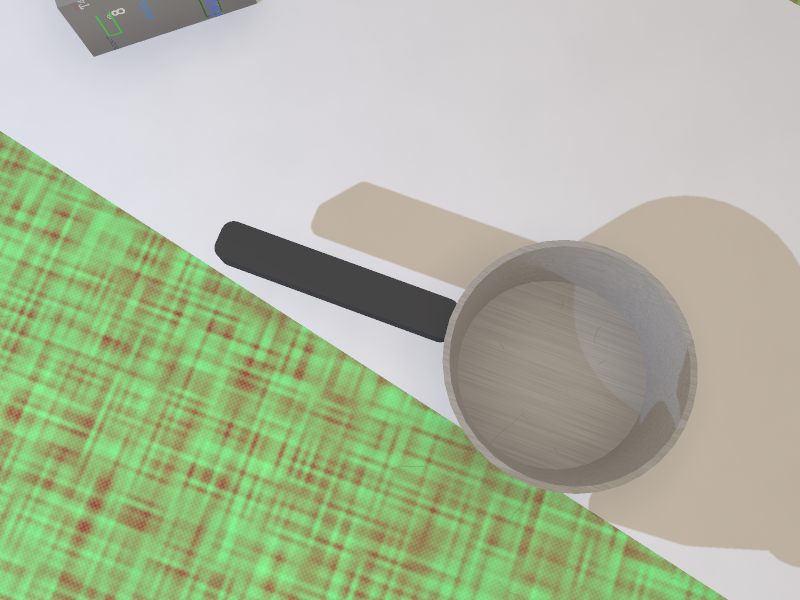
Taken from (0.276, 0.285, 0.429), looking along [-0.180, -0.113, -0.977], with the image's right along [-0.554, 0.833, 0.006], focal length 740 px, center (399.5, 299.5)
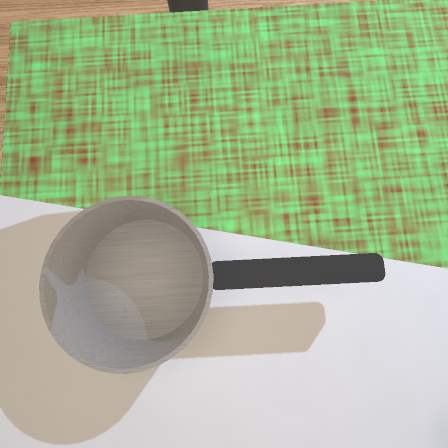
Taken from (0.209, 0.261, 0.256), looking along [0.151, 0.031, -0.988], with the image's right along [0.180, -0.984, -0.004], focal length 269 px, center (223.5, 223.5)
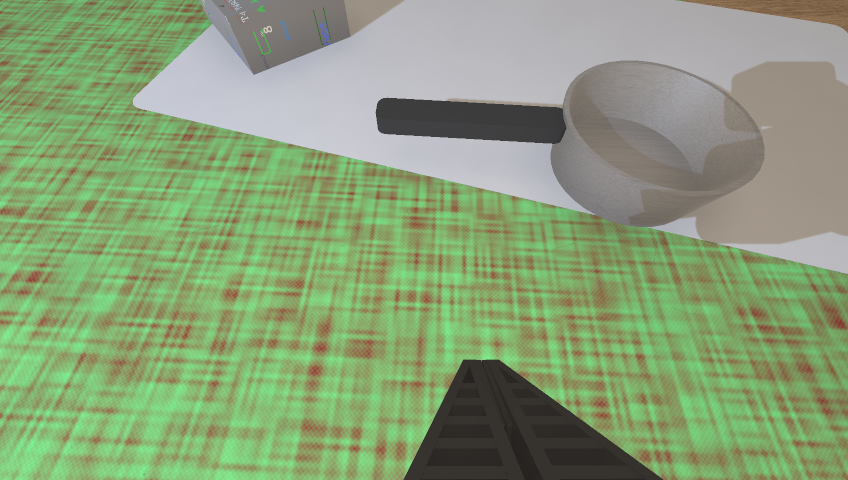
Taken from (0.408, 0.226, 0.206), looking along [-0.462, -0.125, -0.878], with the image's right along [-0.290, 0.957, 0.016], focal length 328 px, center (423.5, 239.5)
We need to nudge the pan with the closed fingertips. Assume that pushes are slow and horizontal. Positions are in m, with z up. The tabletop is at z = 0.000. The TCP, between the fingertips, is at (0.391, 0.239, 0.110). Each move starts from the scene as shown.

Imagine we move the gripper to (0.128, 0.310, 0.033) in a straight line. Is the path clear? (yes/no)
no

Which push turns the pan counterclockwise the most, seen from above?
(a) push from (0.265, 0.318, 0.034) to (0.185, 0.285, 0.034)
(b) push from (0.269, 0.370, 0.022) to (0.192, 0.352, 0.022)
(b)

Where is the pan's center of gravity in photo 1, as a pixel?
(539, 362)

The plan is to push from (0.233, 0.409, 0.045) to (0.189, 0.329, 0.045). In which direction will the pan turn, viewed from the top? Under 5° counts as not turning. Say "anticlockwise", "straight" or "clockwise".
straight

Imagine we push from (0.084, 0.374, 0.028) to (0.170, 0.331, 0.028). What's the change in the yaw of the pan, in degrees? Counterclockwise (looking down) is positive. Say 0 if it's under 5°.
0

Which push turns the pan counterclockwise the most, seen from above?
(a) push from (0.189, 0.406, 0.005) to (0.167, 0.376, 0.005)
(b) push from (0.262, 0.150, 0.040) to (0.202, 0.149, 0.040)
(a)

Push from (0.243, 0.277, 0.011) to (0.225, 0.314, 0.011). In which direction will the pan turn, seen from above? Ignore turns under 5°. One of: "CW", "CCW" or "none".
CCW

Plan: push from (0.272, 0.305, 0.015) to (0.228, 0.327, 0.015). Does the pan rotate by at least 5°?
Yes

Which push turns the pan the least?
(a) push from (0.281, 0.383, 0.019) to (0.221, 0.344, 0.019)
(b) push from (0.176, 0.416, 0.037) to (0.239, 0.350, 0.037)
(a)
